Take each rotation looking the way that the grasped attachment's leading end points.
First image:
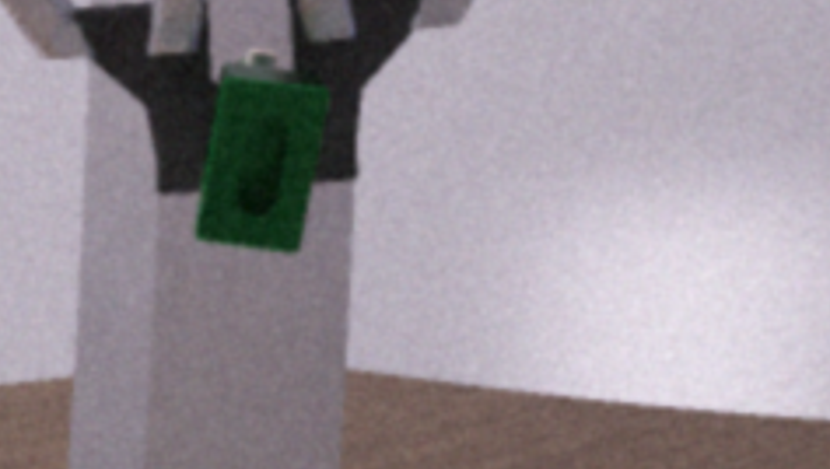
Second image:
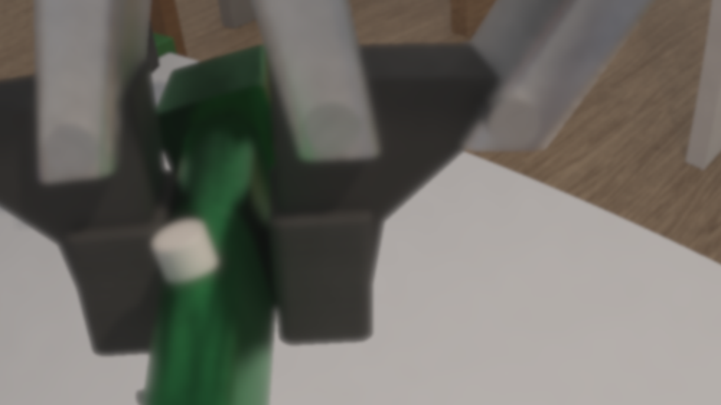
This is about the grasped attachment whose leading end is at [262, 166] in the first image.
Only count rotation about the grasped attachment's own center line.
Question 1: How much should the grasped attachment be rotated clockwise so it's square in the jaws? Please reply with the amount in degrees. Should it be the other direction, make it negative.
+12
